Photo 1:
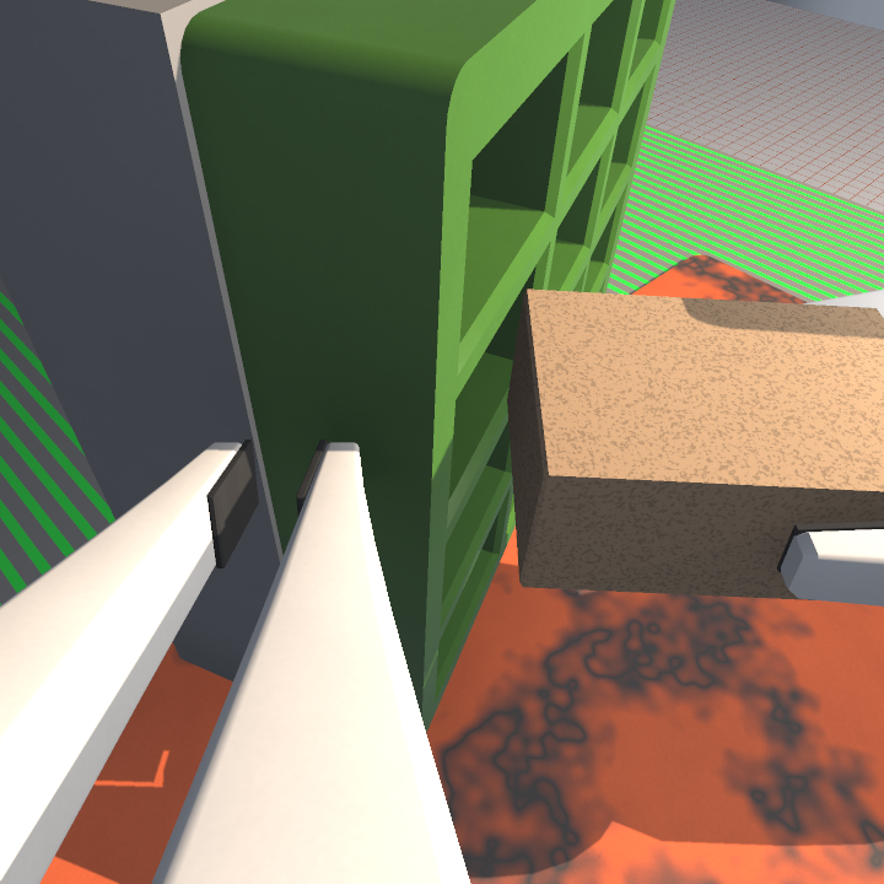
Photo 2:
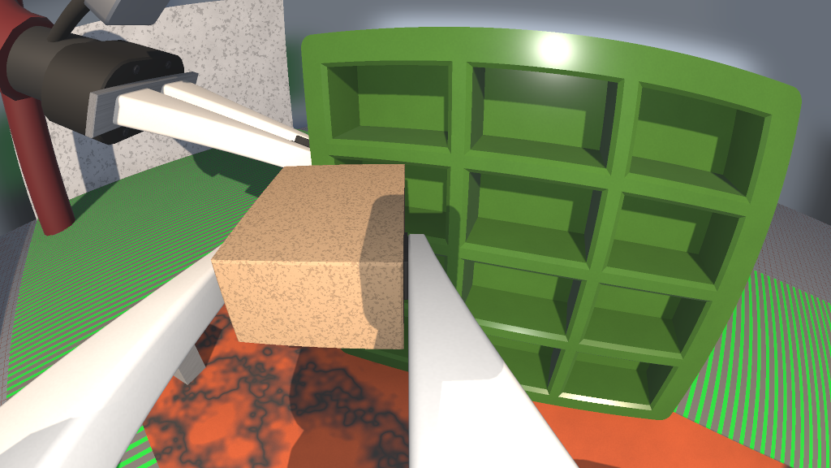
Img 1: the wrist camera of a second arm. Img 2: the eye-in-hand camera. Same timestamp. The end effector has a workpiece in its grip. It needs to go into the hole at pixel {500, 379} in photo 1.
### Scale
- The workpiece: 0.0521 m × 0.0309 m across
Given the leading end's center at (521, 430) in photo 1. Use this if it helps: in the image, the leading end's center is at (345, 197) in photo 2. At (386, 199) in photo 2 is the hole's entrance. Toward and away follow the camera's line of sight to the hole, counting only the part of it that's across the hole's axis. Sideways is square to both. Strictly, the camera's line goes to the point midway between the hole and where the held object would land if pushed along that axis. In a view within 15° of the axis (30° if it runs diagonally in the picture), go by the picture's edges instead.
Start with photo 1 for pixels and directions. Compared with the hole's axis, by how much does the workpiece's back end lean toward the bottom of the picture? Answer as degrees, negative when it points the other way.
-14
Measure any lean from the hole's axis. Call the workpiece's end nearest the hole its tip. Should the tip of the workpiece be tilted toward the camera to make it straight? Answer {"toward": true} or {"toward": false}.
{"toward": false}
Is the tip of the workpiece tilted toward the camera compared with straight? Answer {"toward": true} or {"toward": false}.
{"toward": true}
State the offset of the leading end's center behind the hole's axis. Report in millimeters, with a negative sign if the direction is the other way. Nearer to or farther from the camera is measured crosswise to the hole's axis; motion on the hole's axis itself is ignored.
-13.1
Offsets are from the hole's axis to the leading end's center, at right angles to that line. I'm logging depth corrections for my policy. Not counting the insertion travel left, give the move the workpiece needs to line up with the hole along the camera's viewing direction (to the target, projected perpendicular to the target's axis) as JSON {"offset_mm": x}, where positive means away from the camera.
{"offset_mm": 13.1}
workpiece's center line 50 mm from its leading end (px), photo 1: (773, 442)
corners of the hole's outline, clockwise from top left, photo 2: (331, 159), (445, 170), (443, 241), (338, 223)
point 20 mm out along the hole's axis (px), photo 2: (366, 217)
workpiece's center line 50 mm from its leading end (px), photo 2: (324, 260)
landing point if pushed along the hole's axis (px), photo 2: (355, 189)
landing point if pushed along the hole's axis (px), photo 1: (476, 416)
